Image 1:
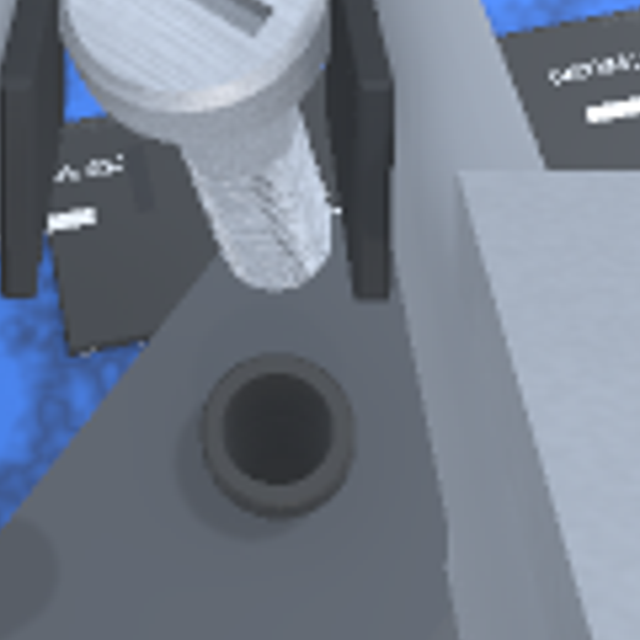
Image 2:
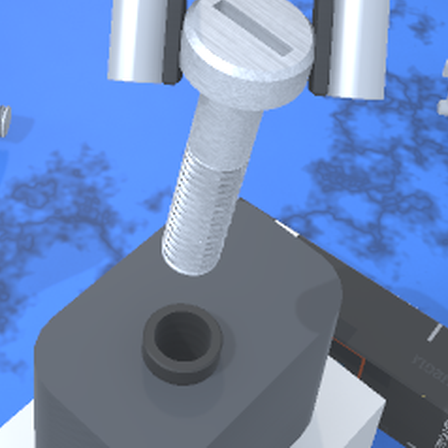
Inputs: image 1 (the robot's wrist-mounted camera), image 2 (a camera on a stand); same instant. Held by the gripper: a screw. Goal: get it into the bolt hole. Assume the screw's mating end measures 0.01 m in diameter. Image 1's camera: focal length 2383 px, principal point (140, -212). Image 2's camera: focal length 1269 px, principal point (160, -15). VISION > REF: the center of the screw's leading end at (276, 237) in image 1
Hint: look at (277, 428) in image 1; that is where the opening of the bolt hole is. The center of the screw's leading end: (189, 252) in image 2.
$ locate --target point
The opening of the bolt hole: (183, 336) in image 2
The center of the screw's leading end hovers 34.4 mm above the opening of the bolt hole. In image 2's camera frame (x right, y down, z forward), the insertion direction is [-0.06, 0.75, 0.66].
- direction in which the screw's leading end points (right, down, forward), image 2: [-0.15, 0.74, 0.65]
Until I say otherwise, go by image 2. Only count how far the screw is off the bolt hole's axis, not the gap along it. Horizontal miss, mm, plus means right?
-0.6 mm
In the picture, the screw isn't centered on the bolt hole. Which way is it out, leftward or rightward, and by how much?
Leftward, 0.6 mm
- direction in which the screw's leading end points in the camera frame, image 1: [0.16, 0.50, 0.85]
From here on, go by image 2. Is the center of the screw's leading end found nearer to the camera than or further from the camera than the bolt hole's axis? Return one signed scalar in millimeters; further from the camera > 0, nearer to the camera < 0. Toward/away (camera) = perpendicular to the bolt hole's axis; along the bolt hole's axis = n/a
-6.9
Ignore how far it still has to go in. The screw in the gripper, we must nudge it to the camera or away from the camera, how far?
Away from the camera, 6.9 mm.
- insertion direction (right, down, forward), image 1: [0.07, 0.51, 0.86]
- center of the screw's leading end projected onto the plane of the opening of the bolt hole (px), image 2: (175, 367)
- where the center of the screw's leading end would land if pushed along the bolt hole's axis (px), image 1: (284, 358)
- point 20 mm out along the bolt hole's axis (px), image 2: (191, 271)
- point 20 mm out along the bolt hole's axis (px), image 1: (272, 366)
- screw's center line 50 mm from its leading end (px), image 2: (250, 36)
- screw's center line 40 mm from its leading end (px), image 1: (211, 47)
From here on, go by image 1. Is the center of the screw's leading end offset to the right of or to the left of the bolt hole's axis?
right
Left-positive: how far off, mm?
-1.1 mm
